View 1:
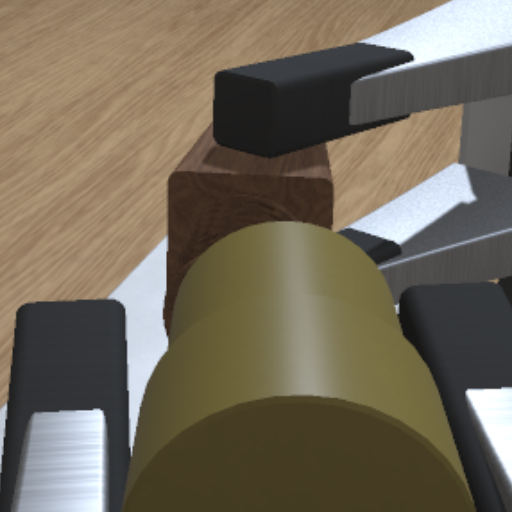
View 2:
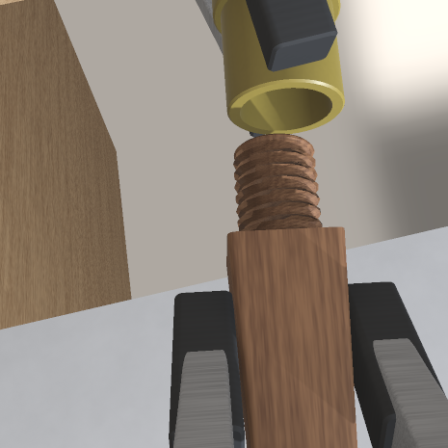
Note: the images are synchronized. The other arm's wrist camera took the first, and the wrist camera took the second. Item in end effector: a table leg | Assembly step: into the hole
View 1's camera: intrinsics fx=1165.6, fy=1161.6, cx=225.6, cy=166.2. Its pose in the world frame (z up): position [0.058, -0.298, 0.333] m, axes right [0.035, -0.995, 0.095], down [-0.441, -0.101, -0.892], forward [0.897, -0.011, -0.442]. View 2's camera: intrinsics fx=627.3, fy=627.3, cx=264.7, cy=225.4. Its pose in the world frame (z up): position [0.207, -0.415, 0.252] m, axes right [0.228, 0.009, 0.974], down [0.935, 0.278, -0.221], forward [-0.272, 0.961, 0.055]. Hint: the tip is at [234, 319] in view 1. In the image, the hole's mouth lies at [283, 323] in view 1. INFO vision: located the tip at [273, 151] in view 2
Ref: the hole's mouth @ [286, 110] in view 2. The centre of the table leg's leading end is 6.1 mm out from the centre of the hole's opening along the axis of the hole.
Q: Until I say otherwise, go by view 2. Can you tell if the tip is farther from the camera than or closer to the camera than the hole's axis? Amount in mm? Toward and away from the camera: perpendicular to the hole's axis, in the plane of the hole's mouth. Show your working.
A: View 2: tip at [273, 151], hole at [286, 110]
View 1: tip at [234, 319], hole at [283, 323]
Let g be the gap along the axis, d the offset away from view 2's camera, and s the offset to the right in view 2
s ≈ -3.1 mm
In view 2 it looks 7.5 mm out along the axis: 0.9 g + 0.44 d + 0.01 s = 7.5
In view 1 it looks -5.2 mm across the axis (right is positive): -0.98 d + 0.22 s = -5.2
Solving: g = 6.1 mm, d = 4.6 mm
Answer: 4.6 mm farther

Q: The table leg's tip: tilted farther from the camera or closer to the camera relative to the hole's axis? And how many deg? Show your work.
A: If it were straight, the table leg would be seen about 67° from end-on
It's seen about 63° from end-on
Its back end leans 67 - 63 = 4° closer to the camera, so its tip points farther from the camera
Answer: 4 degrees farther
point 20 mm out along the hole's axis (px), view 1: [279, 250]
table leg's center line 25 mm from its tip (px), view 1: [251, 237]
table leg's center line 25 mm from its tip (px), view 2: [284, 276]
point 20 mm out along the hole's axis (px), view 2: [295, 211]
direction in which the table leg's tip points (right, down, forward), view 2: [-0.07, -0.93, 0.35]
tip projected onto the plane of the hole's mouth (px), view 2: [270, 123]
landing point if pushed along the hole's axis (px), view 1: [233, 345]

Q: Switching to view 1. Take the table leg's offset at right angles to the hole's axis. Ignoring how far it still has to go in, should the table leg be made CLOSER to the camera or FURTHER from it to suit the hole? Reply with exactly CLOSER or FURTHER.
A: CLOSER

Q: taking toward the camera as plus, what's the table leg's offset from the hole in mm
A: -2.3 mm
